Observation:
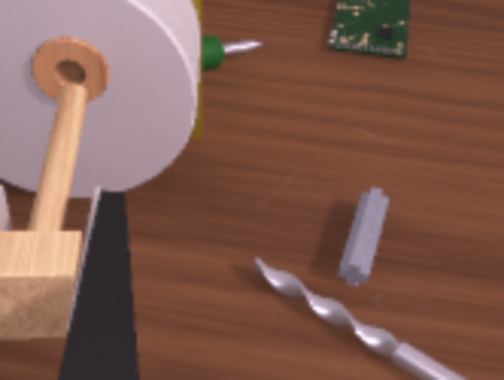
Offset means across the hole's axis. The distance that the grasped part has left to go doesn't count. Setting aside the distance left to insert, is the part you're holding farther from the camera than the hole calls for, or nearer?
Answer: Nearer
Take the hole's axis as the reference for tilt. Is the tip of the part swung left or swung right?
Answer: It's swung left.
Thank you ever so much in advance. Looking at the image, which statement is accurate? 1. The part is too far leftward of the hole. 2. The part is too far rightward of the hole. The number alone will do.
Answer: 2
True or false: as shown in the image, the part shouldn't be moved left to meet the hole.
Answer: False
